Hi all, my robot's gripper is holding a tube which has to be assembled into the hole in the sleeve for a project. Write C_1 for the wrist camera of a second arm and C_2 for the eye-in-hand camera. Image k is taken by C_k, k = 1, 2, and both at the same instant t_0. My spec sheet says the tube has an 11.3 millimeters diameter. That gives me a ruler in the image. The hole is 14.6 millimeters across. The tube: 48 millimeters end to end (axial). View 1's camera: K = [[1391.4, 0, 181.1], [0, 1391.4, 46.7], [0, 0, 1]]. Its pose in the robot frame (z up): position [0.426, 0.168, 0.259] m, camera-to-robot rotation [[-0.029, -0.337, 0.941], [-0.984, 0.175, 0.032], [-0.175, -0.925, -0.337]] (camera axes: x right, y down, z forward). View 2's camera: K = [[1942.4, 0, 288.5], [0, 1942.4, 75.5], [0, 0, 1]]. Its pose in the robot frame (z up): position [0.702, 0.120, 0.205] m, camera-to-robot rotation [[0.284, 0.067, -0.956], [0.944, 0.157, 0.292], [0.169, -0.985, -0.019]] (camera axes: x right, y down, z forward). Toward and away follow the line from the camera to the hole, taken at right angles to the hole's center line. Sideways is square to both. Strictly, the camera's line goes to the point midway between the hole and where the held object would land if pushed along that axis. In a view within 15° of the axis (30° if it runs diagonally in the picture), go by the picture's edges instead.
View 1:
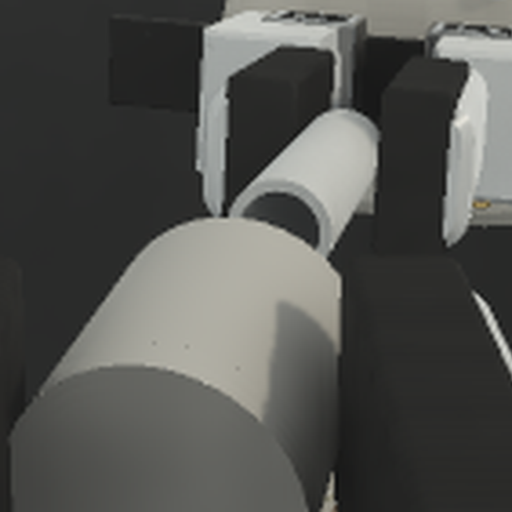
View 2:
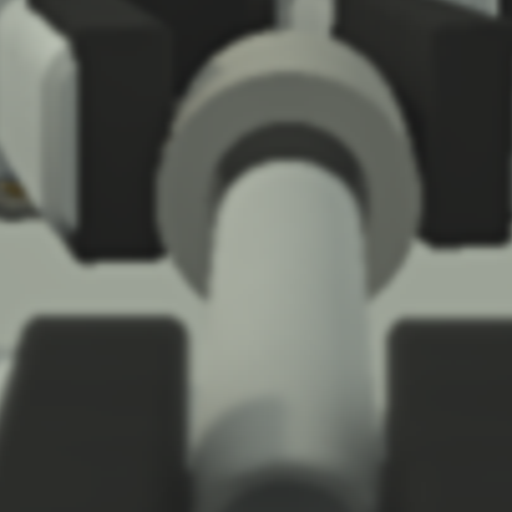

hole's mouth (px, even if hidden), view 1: [236, 336]
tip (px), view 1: [278, 232]
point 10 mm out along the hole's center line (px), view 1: [258, 291]
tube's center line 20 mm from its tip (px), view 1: [309, 192]
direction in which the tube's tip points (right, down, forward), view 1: [-0.25, 0.11, -0.96]
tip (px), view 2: [288, 229]
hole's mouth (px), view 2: [288, 201]
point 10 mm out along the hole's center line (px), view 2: [288, 226]
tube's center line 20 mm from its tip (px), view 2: [287, 335]
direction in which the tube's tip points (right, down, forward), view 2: [0.00, -0.29, 0.96]
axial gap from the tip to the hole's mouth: 20.2 mm
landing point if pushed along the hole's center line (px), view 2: [289, 178]
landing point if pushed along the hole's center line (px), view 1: [236, 315]
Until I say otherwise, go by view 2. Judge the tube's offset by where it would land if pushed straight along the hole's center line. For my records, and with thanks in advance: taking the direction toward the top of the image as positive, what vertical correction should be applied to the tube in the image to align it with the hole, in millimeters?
-2.1 mm
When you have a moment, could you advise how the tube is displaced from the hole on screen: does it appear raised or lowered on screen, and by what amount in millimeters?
Raised, 2.1 mm
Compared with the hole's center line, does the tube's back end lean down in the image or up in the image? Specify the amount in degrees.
8° down
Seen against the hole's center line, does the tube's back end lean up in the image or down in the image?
down
